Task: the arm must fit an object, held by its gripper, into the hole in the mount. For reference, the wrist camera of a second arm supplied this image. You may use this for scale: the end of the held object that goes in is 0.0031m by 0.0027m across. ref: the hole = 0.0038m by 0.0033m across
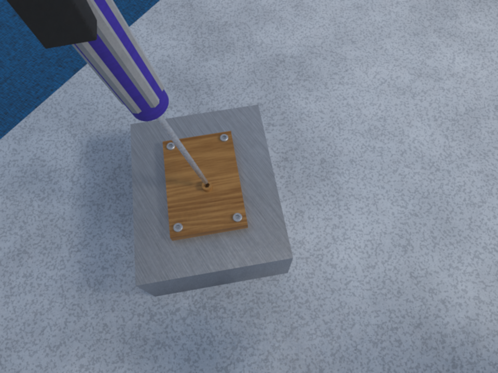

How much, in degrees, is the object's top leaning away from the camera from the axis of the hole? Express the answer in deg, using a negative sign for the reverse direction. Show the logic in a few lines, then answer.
Tip at (205, 182)
50 mm back along its center line: (178, 144)
If it were straight, that would be at (192, 137)
The difference has a component of 1.5 px nearer to the camera
At about 1.69 px/mm, that's 1.5 / 1.69 = 0.9 mm
Its top leans asin(0.9 / 50) = 1° that way, so its tip points further from the camera
Answer: -1
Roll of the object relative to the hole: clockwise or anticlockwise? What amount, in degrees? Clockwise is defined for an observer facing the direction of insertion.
Hard to tell from this view: probably between 36° clockwise and 17° anticlockwise. A closer look or another angle would help.
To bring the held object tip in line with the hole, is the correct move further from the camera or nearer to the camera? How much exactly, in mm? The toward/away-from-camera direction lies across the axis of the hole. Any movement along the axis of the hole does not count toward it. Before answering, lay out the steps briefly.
Tip at (205, 182), hole at (206, 185)
Gap along the axis ≈ 4.2 mm
Pushed straight in, it lands at (206, 185)
Its miss has a component of 0.0 px further from the camera
Scale that way ≈ 1.41 px/mm
Offset = 0.0 / 1.41 = 0.0 mm
Answer: 0.0 mm
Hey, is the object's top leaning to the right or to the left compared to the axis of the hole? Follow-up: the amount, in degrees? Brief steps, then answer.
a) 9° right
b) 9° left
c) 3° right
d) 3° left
Tip at (205, 182)
50 mm back along its center line: (178, 144)
If it were straight, that would be at (192, 137)
The difference has a component of 15.0 px to the left
At about 2.04 px/mm, that's 15.0 / 2.04 = 7.4 mm
Its top leans asin(7.4 / 50) = 9° that way, so its tip points to the right
Answer: b
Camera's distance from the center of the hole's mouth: 22.7 cm
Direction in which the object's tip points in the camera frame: [0.16, 0.37, 0.92]
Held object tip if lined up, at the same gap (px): (205, 182)
